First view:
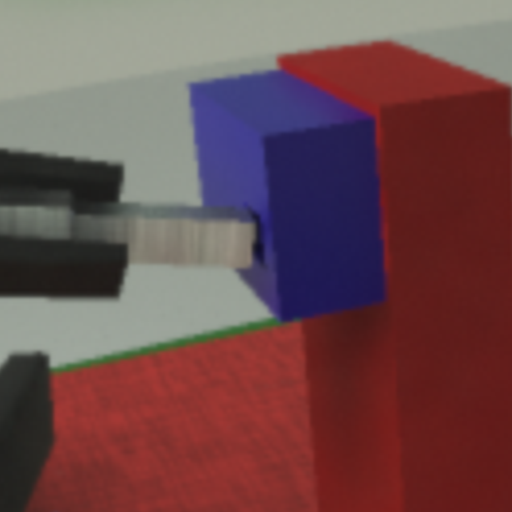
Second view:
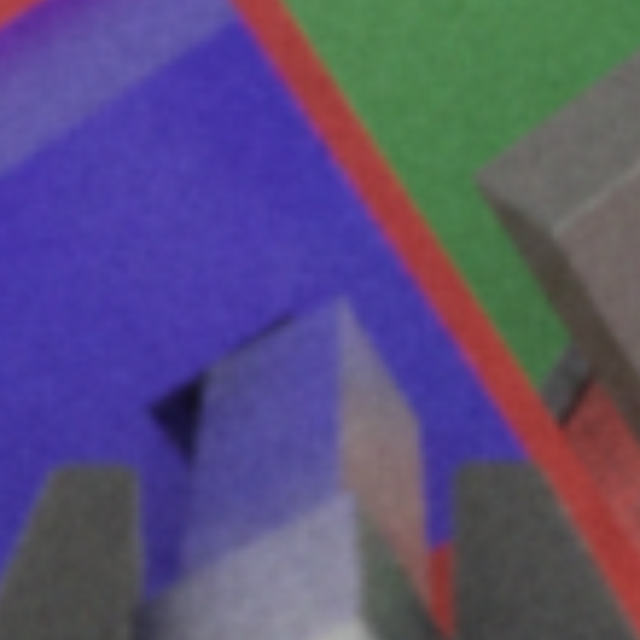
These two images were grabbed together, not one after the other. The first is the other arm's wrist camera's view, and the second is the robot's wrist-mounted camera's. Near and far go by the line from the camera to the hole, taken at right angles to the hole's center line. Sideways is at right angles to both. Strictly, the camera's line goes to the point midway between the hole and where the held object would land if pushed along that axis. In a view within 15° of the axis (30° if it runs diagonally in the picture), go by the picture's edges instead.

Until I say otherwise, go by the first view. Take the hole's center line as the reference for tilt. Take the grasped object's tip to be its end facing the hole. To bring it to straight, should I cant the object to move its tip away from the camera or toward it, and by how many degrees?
Tip away from the camera, 5°

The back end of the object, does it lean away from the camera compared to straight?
Yes

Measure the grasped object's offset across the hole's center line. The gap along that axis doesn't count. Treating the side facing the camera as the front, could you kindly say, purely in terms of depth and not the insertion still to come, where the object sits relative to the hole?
In front of it

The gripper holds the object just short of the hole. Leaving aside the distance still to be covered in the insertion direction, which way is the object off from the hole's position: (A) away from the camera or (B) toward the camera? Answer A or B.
B

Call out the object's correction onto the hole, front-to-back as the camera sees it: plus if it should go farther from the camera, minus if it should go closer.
+4.3 mm

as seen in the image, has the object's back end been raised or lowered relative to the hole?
it's been raised.
